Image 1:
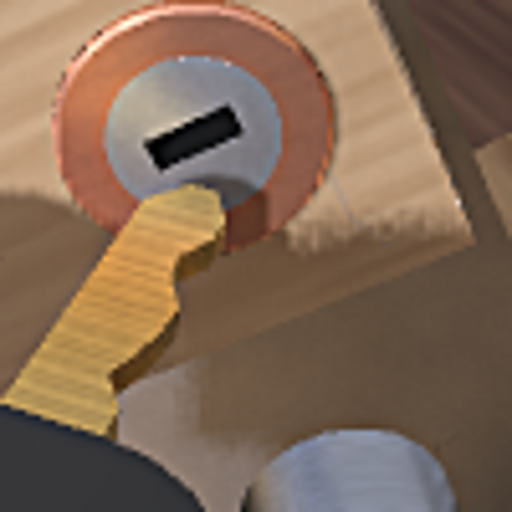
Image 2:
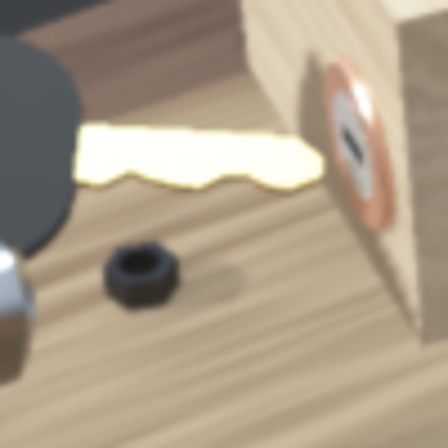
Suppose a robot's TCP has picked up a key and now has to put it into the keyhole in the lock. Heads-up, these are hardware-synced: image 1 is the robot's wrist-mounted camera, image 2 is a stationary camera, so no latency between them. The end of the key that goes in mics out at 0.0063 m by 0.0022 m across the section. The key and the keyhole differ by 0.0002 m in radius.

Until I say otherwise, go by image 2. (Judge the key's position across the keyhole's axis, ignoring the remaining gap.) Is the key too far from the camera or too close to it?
Too far from the camera, by 2 mm.
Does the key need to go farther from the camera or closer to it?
Closer to the camera, by 2 mm.
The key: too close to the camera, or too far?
Too far
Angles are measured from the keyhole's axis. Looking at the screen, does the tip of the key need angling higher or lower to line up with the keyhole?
Higher
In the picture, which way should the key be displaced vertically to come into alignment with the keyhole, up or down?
Up
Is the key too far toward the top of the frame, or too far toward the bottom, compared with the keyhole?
Too far toward the bottom
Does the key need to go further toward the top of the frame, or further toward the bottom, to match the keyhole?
Further toward the top
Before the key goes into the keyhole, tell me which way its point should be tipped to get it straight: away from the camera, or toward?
Away
